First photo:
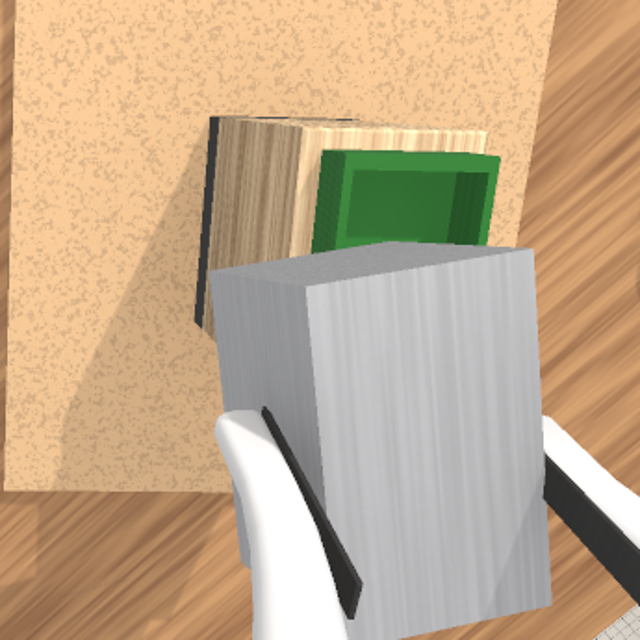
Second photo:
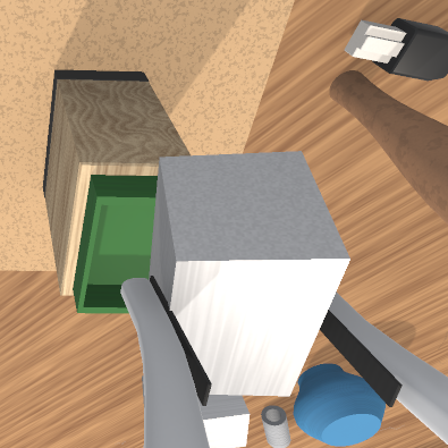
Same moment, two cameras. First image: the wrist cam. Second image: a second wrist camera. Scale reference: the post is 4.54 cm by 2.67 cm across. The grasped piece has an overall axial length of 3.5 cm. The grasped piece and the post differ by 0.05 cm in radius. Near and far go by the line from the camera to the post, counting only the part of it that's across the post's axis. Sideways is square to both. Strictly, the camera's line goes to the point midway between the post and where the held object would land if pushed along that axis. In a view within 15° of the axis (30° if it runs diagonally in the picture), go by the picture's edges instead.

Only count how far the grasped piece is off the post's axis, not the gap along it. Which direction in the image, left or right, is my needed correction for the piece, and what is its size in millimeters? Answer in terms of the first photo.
Right, 18 mm
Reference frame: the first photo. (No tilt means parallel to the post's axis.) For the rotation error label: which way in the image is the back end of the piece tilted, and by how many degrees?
Right, 7°
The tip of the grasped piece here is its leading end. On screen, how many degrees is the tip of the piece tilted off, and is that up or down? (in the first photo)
7°, down
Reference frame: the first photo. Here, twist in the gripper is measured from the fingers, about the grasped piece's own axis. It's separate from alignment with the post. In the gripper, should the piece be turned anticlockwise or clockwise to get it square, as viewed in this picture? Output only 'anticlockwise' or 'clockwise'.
clockwise
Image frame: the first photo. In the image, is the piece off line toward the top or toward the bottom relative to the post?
Toward the bottom
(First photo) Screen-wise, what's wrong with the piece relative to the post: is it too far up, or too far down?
It's too far down on the screen.
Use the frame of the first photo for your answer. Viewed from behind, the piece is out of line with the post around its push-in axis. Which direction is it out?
Counterclockwise
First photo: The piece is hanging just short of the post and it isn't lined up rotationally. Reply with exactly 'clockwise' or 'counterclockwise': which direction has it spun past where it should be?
counterclockwise
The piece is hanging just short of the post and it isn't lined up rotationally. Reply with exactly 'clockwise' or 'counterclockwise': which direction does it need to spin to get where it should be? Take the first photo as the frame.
clockwise
